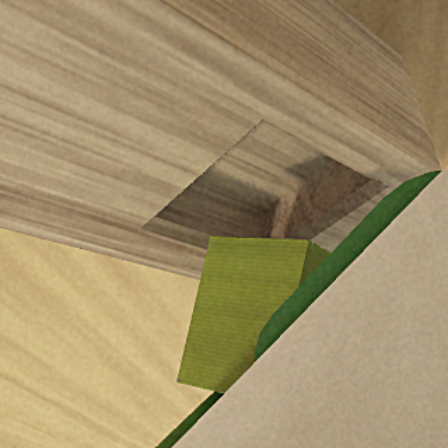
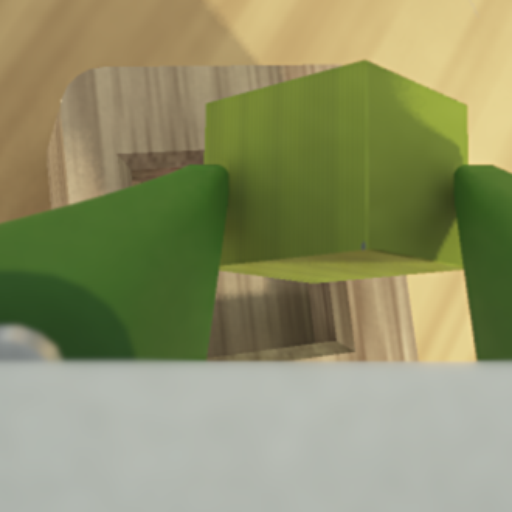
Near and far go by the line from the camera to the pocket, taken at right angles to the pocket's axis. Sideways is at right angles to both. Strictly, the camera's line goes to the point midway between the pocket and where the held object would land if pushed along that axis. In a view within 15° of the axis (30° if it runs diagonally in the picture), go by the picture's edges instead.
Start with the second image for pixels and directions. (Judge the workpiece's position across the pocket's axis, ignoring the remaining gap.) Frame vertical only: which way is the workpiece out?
Toward the top
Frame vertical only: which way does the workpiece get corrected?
Toward the bottom
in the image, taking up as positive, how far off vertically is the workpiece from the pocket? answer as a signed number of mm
+5 mm
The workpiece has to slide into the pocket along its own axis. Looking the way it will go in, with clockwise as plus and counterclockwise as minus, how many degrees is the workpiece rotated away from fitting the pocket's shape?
+8°
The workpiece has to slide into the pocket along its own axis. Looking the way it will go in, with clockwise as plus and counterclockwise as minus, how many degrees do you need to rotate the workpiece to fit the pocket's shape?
-8°
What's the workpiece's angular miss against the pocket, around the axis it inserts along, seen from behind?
8 degrees clockwise
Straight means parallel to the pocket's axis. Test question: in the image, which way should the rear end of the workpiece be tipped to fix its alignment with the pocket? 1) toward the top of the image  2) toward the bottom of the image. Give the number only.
1
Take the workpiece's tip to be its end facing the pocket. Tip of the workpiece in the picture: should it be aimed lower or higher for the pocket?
lower
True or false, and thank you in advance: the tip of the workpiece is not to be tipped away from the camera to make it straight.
False
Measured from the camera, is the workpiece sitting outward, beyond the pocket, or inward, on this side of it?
Outward
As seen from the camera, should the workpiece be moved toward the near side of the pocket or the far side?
near
